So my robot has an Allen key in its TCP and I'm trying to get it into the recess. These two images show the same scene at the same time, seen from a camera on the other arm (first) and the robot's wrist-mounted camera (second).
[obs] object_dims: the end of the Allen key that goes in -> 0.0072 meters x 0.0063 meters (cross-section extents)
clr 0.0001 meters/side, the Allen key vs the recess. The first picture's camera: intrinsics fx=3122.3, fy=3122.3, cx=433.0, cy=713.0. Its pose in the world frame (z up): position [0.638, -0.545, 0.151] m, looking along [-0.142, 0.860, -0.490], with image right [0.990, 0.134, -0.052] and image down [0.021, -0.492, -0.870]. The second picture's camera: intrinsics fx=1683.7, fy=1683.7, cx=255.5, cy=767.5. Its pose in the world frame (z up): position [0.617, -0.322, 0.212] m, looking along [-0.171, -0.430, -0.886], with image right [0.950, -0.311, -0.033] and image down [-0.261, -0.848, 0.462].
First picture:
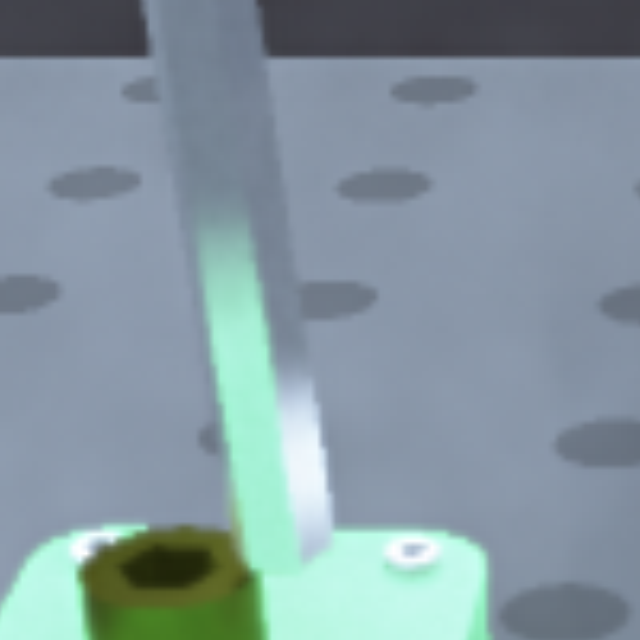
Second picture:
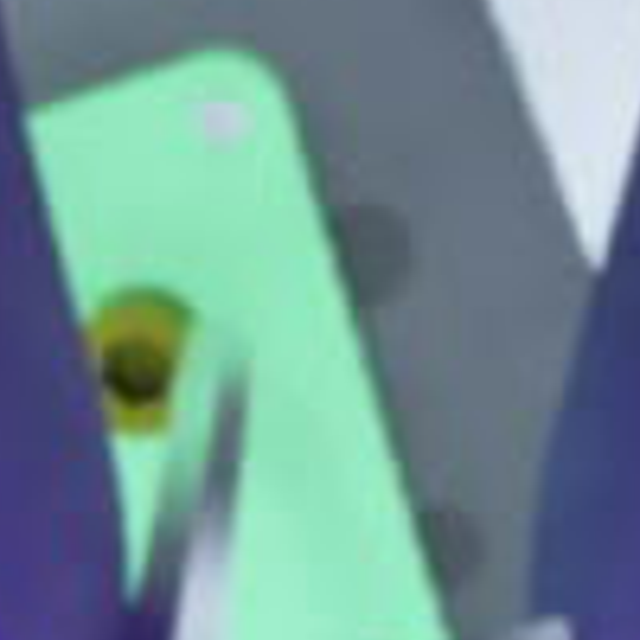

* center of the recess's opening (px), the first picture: [169, 566]
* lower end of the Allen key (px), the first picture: [285, 551]
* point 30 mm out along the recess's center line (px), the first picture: [126, 154]
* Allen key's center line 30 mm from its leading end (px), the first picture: [223, 152]
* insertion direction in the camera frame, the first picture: [0.05, 0.87, 0.49]
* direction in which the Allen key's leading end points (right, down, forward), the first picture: [0.10, 0.82, 0.57]
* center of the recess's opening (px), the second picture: [136, 372]
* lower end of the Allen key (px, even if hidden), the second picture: [220, 350]
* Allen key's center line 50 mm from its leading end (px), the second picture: [178, 607]
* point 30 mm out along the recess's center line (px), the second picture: [99, 469]
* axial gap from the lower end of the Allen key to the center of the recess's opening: 1.4 mm
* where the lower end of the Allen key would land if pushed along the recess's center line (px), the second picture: [221, 347]
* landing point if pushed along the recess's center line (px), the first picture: [286, 569]

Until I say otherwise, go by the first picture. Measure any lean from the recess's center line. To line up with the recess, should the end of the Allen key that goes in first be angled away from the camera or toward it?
toward

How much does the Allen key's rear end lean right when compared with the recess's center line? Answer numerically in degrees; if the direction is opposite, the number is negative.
-4

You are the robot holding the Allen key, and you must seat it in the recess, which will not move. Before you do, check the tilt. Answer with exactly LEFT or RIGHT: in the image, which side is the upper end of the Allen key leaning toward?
LEFT

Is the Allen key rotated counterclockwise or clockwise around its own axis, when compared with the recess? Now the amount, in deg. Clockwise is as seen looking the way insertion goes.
clockwise, 2 deg

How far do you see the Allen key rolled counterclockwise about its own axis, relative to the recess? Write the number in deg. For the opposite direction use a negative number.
-2

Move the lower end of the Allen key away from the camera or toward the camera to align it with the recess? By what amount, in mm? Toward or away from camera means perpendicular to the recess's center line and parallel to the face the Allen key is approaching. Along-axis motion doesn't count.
away, 2.1 mm

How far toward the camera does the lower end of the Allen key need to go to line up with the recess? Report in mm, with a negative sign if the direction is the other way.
-2.1

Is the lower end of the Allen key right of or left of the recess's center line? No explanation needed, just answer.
right

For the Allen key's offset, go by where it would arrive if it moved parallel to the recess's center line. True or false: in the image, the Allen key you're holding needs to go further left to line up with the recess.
True

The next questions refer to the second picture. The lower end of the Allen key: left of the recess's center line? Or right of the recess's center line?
right

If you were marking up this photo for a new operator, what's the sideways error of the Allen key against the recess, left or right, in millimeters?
Right, 8.0 mm
